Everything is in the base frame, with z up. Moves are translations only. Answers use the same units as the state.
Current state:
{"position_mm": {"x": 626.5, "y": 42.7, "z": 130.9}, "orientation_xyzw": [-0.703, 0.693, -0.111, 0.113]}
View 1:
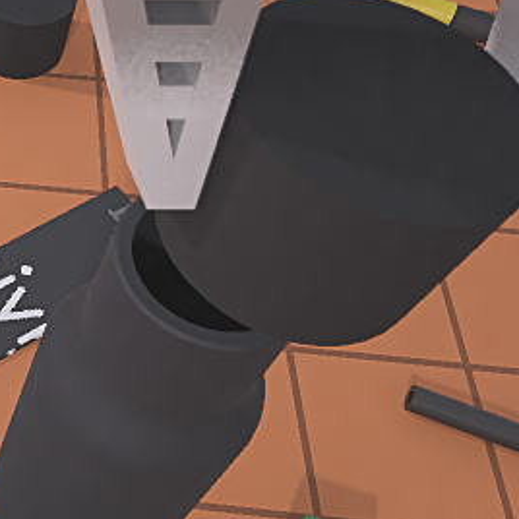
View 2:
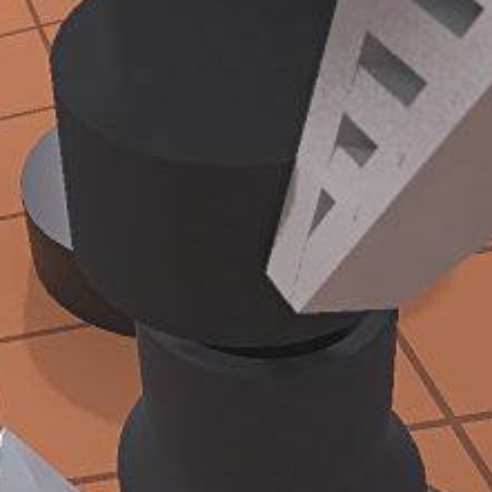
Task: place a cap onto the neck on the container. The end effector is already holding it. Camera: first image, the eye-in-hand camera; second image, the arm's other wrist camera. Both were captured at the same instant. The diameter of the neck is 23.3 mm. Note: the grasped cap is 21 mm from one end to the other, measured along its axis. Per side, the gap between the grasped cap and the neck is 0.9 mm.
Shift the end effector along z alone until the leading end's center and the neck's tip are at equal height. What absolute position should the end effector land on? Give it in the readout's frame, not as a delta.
{"x": 626.5, "y": 42.7, "z": 119.4}
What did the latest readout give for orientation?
[-0.703, 0.693, -0.111, 0.113]
